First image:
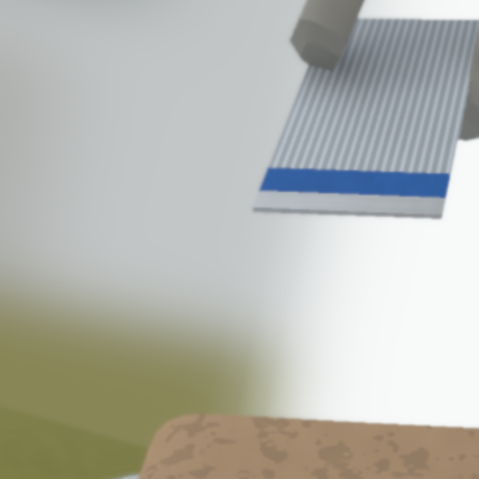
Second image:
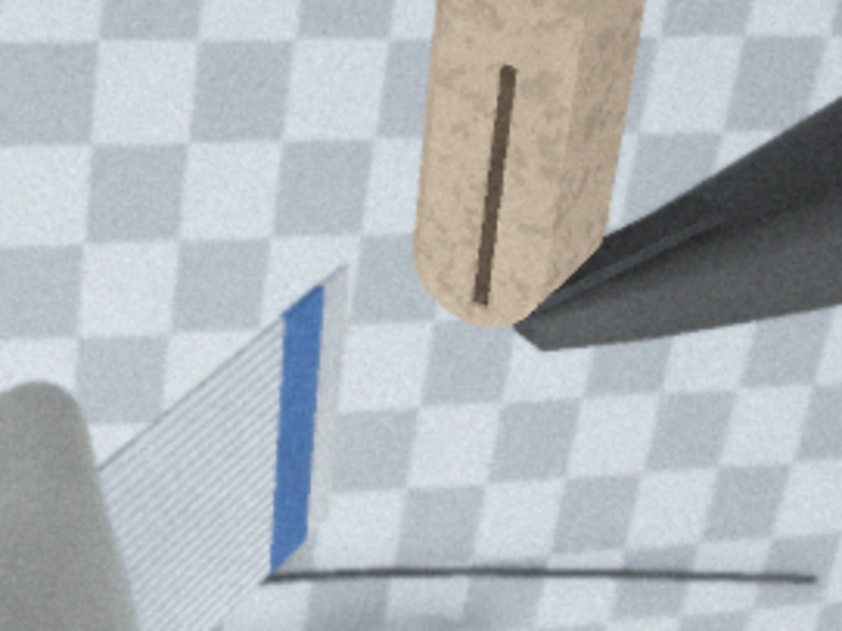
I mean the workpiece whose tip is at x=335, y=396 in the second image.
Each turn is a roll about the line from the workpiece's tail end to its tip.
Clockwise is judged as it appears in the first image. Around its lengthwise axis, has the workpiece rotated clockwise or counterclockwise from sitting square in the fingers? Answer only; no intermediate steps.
Counterclockwise
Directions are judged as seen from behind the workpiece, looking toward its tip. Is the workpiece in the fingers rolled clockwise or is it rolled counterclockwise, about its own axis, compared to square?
Clockwise
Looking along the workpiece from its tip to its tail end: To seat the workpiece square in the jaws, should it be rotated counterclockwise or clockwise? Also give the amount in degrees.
Clockwise, 28°
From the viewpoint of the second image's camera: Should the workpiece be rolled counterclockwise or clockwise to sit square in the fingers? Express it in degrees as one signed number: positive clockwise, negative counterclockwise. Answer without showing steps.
-28
